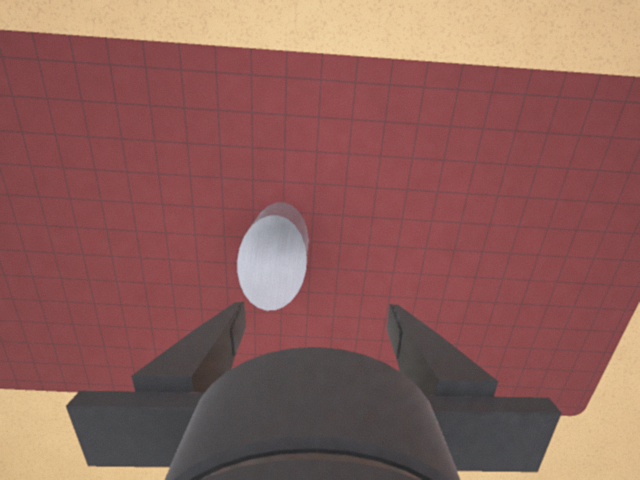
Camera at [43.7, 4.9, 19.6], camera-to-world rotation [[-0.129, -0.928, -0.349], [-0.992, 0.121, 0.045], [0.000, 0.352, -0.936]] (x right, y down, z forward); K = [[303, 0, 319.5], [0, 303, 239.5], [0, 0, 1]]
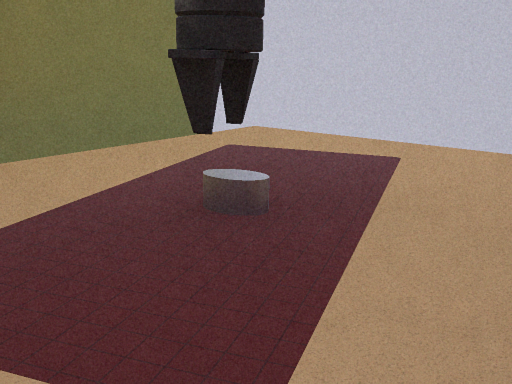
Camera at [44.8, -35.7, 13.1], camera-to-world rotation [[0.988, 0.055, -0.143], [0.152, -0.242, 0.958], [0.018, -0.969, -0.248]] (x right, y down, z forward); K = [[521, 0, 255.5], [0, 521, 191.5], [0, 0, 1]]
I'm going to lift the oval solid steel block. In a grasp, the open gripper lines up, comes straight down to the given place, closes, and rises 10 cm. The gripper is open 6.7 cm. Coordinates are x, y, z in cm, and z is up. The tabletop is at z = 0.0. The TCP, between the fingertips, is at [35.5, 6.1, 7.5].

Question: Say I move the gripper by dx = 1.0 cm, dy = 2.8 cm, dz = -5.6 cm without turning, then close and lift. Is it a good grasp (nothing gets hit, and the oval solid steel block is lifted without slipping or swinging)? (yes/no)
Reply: yes

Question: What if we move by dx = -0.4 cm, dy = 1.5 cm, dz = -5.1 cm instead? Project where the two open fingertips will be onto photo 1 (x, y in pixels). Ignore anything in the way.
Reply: [241, 275] and [346, 277]

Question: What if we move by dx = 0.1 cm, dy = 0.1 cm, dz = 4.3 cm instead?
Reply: [213, 385] and [411, 387]
